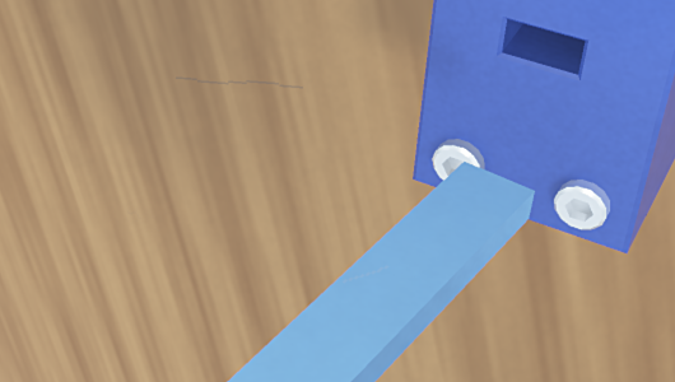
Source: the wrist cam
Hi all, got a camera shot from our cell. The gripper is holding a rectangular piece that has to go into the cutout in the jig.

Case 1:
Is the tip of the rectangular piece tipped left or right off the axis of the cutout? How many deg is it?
Right, 8°

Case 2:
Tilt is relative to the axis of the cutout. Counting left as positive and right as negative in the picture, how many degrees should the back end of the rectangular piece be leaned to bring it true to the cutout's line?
-8°

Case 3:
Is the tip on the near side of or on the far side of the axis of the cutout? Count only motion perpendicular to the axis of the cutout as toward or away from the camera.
Far side

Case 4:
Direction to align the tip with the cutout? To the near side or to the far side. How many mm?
Near side, 2.0 mm

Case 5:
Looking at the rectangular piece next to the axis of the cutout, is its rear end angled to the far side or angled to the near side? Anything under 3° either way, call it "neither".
neither

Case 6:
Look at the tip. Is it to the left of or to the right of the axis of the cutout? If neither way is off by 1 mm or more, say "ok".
Right
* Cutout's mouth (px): [541, 48]
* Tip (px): [497, 188]
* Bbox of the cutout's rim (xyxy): [500, 20, 584, 76]
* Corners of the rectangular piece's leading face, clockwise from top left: [465, 159], [536, 189], [530, 217], [460, 187]
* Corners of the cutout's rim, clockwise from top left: [505, 20], [584, 42], [577, 76], [500, 54]
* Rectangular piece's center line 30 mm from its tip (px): [316, 368]
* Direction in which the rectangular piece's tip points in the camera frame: [0.63, -0.44, 0.64]
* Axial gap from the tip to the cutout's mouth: 19.3 mm
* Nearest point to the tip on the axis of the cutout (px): [469, 150]
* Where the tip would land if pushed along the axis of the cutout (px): [566, 82]
